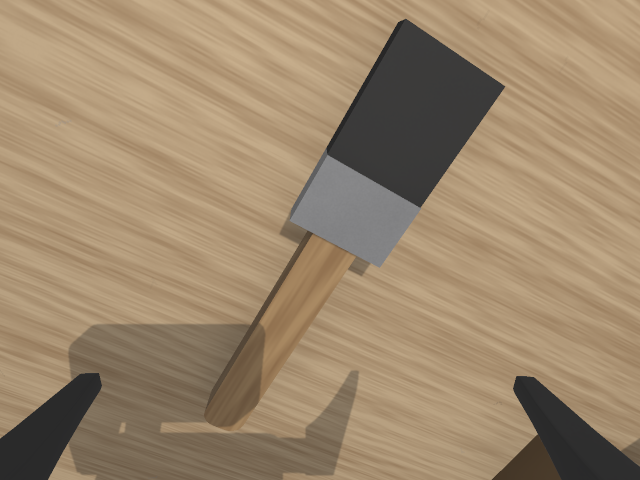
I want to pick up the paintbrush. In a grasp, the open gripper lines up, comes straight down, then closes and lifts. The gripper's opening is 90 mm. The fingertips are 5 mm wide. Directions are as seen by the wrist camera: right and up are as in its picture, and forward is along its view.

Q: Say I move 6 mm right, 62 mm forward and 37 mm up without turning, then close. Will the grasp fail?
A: No.

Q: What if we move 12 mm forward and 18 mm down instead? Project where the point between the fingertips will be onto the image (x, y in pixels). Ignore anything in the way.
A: (310, 436)

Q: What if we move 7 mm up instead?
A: (309, 348)
